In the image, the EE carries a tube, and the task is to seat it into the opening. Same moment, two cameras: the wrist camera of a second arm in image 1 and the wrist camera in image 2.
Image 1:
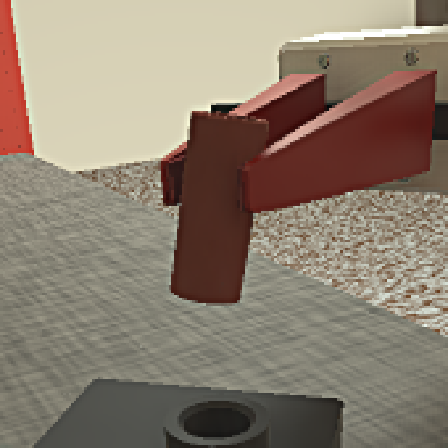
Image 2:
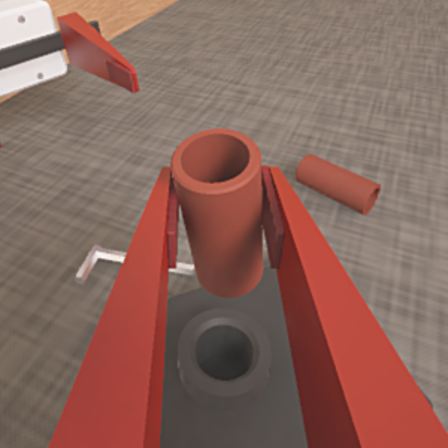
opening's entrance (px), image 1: [216, 418]
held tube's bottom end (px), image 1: [205, 293]
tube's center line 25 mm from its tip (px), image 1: [216, 212]
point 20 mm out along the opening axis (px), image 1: [214, 366]
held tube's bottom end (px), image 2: [229, 266]
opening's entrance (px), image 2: [224, 348]
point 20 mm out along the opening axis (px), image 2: [225, 317]
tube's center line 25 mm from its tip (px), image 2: [223, 221]
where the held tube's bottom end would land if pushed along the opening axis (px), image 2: [225, 343]
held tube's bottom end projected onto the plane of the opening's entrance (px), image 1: [211, 420]
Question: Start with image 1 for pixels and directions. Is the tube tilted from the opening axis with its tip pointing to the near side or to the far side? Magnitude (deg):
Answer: 4.4° to the near side
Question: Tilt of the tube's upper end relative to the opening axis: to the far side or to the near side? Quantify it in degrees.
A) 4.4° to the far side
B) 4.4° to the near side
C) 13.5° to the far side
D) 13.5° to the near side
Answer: A
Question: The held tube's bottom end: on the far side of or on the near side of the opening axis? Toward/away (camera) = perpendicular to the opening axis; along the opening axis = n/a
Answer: near side
